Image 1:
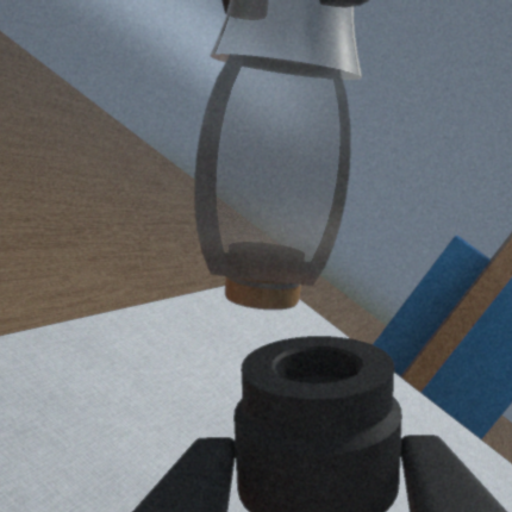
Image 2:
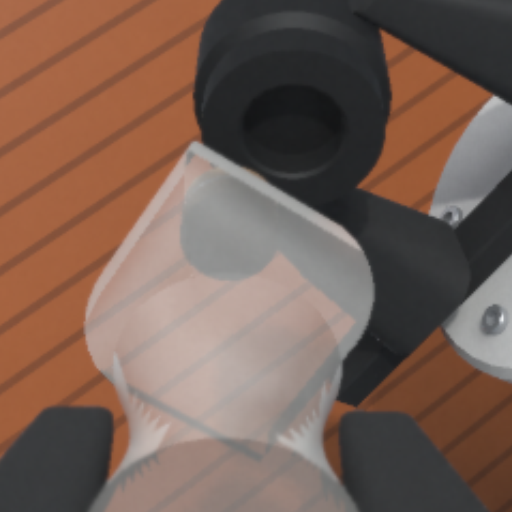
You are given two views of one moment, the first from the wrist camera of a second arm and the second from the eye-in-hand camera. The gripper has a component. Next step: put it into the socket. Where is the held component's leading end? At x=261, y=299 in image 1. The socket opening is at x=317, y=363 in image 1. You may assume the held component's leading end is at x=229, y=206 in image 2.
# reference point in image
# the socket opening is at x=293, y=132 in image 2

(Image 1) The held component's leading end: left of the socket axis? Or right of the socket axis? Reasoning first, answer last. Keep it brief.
Leading end at x=261, y=299, socket at x=317, y=363
Gap along the axis ≈ 9.8 mm
Pushed straight in, it lands at x=263, y=355
Its miss has a component of 54.3 px left
Scale that way ≈ 6.02 px/mm
Offset = 54.3 / 6.02 = 9.0 mm
Final answer: left
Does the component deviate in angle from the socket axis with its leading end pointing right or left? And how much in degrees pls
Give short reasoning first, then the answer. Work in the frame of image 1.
Leading end at x=261, y=299
30 mm back along its center line: x=281, y=112
If it were straight, that would be at x=255, y=111
The difference has a component of 26.0 px right
At about 6.58 px/mm, that's 26.0 / 6.58 = 4.0 mm
Its rear end leans asin(4.0 / 30) = 8° that way, so its leading end points left
Final answer: left, 8 deg
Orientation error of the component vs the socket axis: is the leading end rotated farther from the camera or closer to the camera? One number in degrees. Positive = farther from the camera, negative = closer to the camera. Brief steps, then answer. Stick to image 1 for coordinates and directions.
If it were straight, the component would be seen about 72° from end-on
It's seen about 75° from end-on
Its rear end leans 75 - 72 = 3° farther from the camera, so its leading end points closer to the camera
Final answer: -3
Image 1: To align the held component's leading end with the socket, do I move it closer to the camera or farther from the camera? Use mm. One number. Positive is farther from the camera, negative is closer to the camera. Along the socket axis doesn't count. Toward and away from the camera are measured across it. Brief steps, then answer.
Image 1: leading end at x=261, y=299, socket at x=317, y=363
Image 2: leading end at x=229, y=206, socket at x=293, y=132
Let g be the gap along the axis, d the offset away from image 1's camera, and s the offset to the right in image 1
s ≈ -9.0 mm
In image 1 it looks 10.5 mm out along the axis: 0.91 g + 0.4 d + 0.02 s = 10.5
In image 2 it looks -8.5 mm across the axis (right is positive): -0.82 d + 0.57 s = -8.5
Solving: g = 9.9 mm, d = 4.1 mm
Final answer: -4.1
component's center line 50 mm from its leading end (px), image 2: x=225, y=459
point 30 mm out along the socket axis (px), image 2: x=297, y=270
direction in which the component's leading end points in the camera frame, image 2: [0.01, -0.38, 0.93]
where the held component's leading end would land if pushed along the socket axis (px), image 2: x=232, y=165
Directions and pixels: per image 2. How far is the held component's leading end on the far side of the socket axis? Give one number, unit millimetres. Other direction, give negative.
+5.5
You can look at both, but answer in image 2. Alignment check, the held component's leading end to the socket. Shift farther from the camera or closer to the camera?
closer
